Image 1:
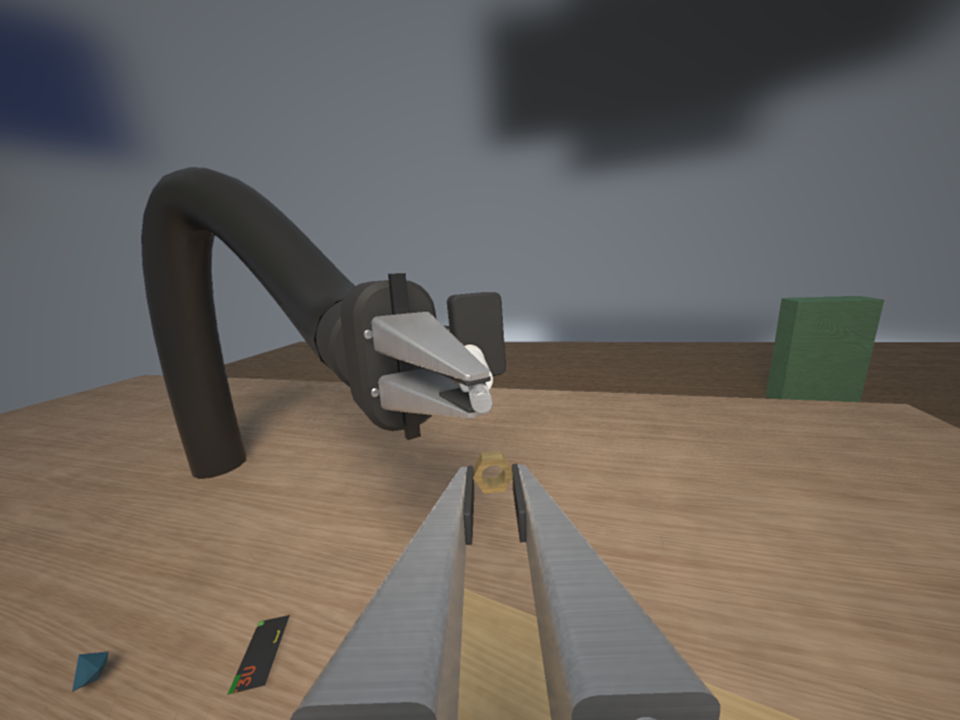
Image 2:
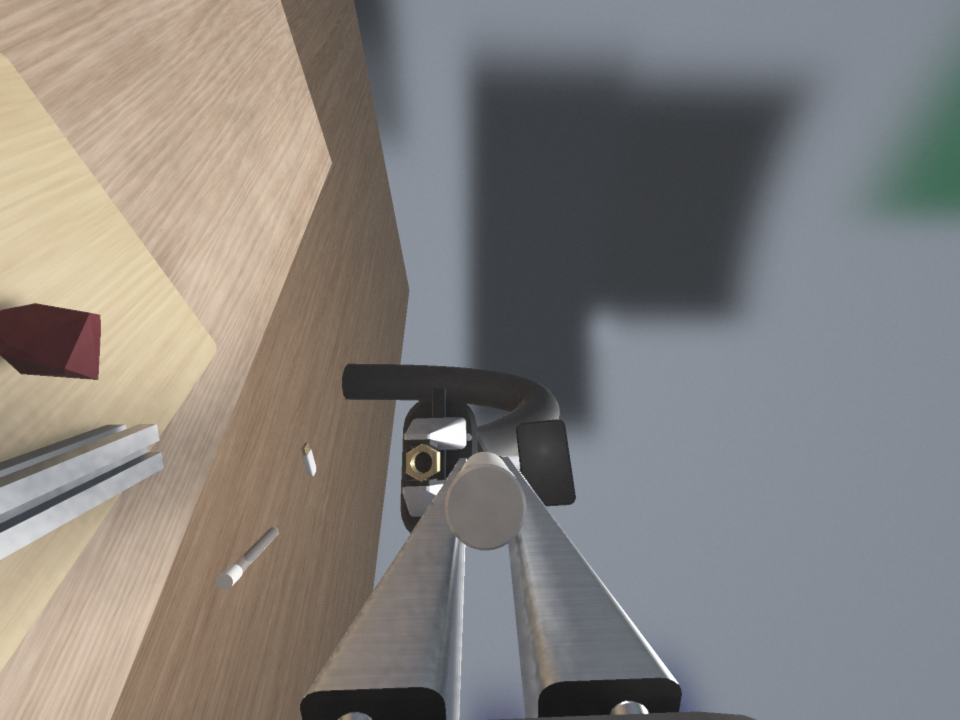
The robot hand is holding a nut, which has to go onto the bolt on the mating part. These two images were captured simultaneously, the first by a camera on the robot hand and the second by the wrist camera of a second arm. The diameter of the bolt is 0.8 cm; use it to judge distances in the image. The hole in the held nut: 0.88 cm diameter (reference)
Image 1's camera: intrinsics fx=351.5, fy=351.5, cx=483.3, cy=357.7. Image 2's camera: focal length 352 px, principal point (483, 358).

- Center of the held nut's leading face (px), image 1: (491, 467)
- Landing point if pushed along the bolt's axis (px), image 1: (491, 466)
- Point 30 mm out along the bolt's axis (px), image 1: (491, 439)
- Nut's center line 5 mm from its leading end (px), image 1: (493, 473)
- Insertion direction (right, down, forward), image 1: [-0.10, -0.21, 0.97]
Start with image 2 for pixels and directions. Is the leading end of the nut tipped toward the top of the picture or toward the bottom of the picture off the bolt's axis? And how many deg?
Up, 2°
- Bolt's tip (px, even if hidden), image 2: (484, 467)
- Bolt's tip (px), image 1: (482, 403)
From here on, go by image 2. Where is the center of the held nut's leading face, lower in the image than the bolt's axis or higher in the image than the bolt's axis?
Higher
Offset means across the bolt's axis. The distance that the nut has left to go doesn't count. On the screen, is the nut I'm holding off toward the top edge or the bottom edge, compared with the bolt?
top
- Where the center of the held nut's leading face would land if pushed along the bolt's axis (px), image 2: (421, 462)
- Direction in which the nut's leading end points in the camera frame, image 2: [-0.02, -0.24, -0.97]
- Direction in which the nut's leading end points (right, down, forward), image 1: [-0.06, -0.20, 0.98]
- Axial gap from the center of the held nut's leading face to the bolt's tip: 0.7 mm
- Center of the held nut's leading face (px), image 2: (421, 462)
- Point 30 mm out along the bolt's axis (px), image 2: (484, 461)
